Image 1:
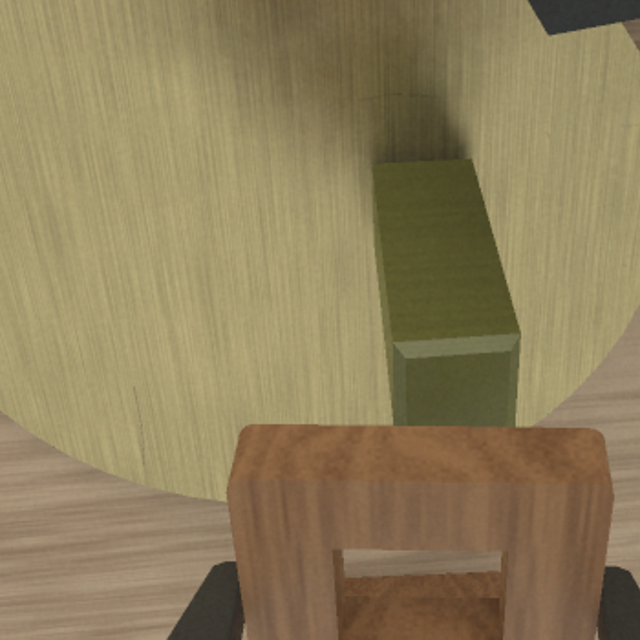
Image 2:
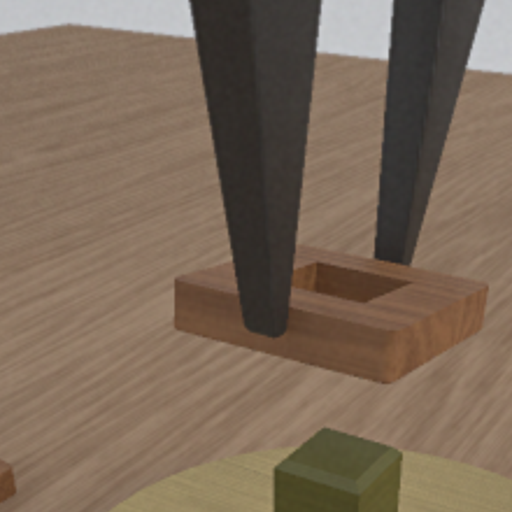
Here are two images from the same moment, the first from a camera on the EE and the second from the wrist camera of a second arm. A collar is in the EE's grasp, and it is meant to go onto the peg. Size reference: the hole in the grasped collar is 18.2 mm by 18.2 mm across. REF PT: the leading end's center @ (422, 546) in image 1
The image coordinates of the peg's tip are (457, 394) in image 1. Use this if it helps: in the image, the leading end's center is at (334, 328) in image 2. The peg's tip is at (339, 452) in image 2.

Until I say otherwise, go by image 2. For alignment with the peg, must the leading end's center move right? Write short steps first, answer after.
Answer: Leading end at (334, 328), peg at (339, 452)
Gap along the axis ≈ 18.7 mm
Pushed straight on, it lands at (330, 429)
Its miss has a component of 9.4 px left
Scale that way ≈ 5.84 px/mm
Offset = 9.4 / 5.84 = 1.6 mm
Answer: Yes
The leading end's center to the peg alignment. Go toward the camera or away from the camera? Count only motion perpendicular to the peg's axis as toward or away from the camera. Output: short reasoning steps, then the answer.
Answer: Image 2: leading end at (334, 328), peg at (339, 452)
Image 1: leading end at (422, 546), peg at (457, 394)
Let g be the gap along the axis, d the offset away from image 2's camera, and s the offset to the right in image 2
s ≈ -1.6 mm
In image 2 it looks 20.2 mm out along the axis: 0.87 g + 0.5 d = 20.2
In image 1 it looks -7.2 mm across the axis (right is positive): -0.95 d - 0.32 s = -7.2
Solving: g = 18.6 mm, d = 8.1 mm
Answer: Toward
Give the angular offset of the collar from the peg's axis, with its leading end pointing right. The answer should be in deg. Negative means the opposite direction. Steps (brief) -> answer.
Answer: Leading end at (334, 328)
10 mm back along its center line: (340, 267)
If it were straight, that would be at (336, 269)
The difference has a component of 3.6 px right
At about 6.28 px/mm, that's 3.6 / 6.28 = 0.6 mm
Its rear end leans asin(0.6 / 10) = 3° that way, so its leading end points left
Answer: -3
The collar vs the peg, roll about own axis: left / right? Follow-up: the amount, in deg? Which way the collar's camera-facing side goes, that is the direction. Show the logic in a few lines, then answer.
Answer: Across its leading end, its midline runs from (236, 305) to (442, 354)
Matched to the peg, that would run from (236, 305) to (442, 354)
So it's rolled about 0°
Answer: 0°
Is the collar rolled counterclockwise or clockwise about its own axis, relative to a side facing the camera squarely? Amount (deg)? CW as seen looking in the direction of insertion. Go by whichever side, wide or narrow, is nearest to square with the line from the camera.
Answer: Clockwise, 27°
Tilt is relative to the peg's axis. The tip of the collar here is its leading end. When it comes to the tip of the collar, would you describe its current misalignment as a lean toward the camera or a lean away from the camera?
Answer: Toward
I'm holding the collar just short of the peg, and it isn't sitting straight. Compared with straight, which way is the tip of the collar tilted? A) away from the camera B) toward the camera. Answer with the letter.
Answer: B
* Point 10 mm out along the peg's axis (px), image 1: (468, 452)
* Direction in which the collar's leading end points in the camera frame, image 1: [0.01, -0.53, 0.85]
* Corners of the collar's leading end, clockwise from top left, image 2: (168, 328), (292, 285), (485, 329), (389, 386)
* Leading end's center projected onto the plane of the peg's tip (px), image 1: (407, 427)
